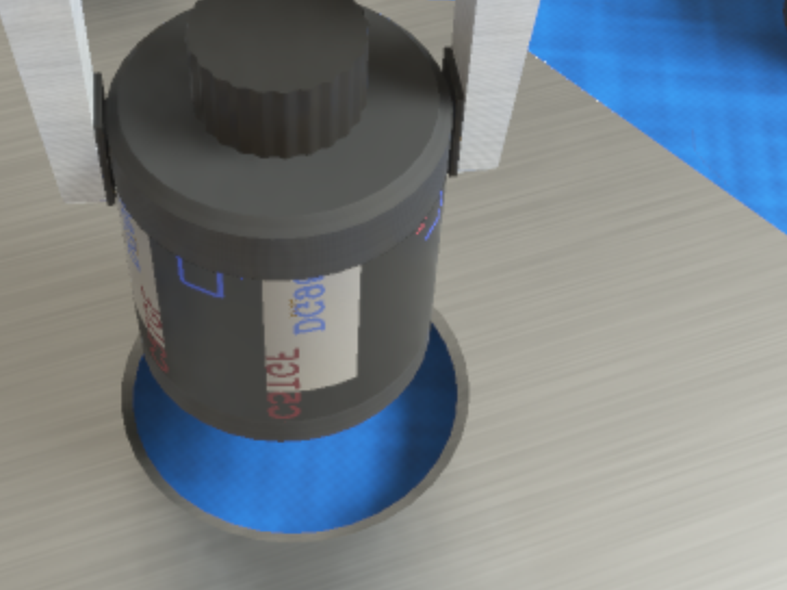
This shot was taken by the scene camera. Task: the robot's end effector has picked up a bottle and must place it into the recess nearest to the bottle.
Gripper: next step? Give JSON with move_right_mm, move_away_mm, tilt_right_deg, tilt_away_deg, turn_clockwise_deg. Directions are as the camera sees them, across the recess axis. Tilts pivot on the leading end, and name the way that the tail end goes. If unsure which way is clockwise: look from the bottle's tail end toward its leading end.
{"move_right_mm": 1.4, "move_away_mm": -1.8, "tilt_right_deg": 0, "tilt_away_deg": 0, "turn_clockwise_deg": 0}
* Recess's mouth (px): [296, 384]
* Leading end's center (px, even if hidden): [285, 324]
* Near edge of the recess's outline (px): [300, 530]
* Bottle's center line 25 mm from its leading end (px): [283, 227]
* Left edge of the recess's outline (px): [133, 390]
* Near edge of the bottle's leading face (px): [288, 437]
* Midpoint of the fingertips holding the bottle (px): [281, 165]
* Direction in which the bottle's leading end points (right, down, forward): [-0.03, 0.63, 0.77]
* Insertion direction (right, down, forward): [-0.03, 0.63, 0.77]
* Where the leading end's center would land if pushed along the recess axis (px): [287, 376]
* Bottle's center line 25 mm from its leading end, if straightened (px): [282, 227]
